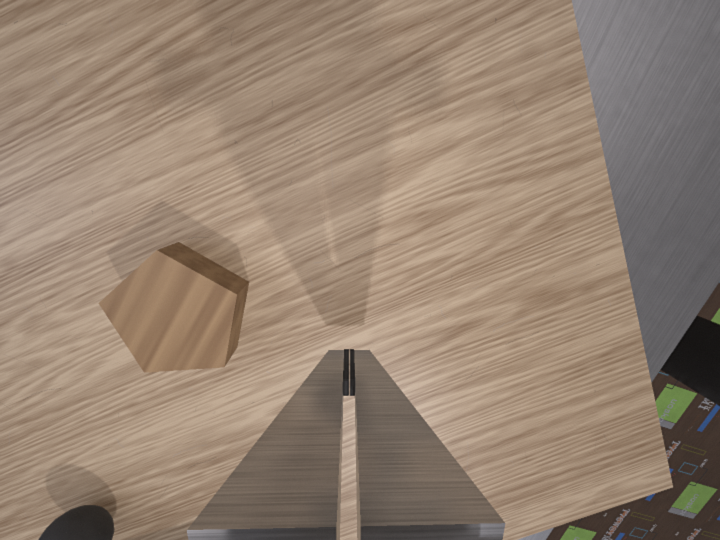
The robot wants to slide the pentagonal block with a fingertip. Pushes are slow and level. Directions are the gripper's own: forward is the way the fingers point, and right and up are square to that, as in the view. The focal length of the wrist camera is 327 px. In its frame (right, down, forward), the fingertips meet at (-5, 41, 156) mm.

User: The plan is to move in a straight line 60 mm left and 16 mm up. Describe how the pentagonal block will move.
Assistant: It slides along with almost no turn.

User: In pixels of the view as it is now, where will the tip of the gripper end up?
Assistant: (217, 324)

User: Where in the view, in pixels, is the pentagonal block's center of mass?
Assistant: (182, 311)
